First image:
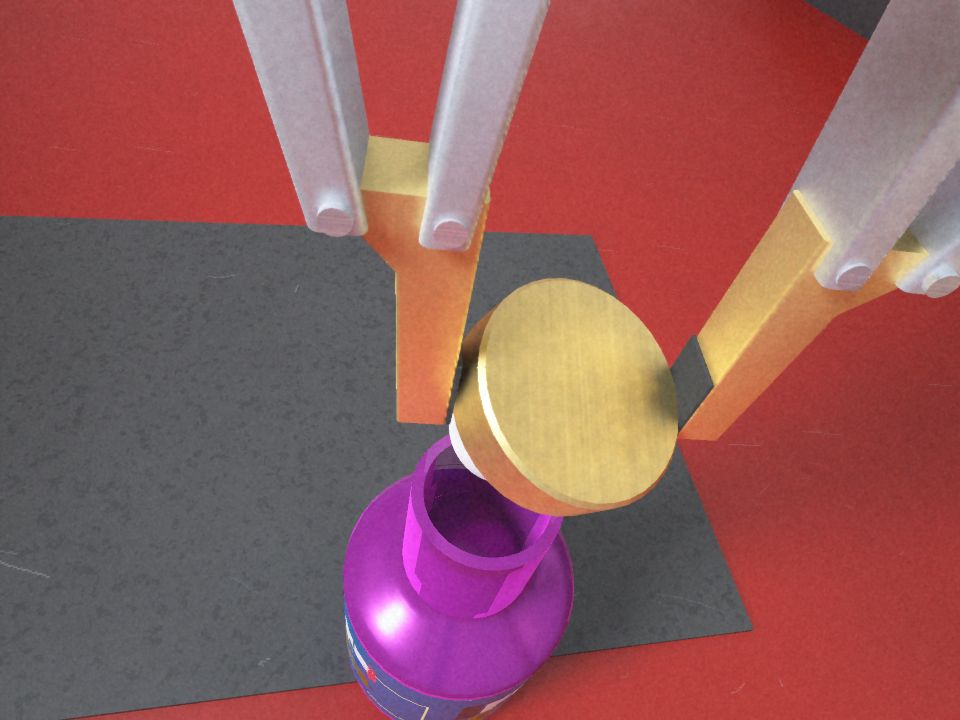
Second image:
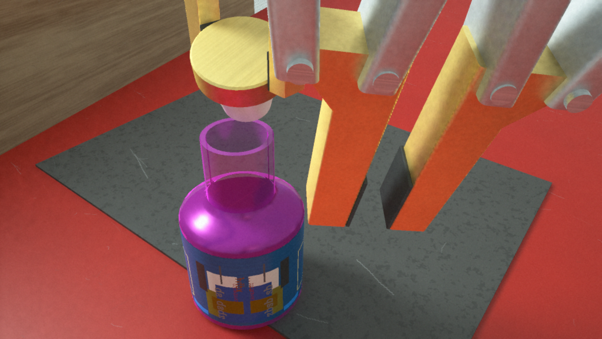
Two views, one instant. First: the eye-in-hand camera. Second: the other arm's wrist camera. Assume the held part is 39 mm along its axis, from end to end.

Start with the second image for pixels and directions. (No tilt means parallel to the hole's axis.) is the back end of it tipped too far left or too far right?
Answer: left

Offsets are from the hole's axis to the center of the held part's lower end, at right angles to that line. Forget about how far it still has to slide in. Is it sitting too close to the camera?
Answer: No

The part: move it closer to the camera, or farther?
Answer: Closer

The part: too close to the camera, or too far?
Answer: Too far

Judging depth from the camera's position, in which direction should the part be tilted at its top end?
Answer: Away from the camera's position

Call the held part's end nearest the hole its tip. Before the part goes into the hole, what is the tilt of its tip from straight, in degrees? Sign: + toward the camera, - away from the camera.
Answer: -24°

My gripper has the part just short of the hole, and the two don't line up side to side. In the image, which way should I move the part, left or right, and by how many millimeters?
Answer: Left, 6.6 mm
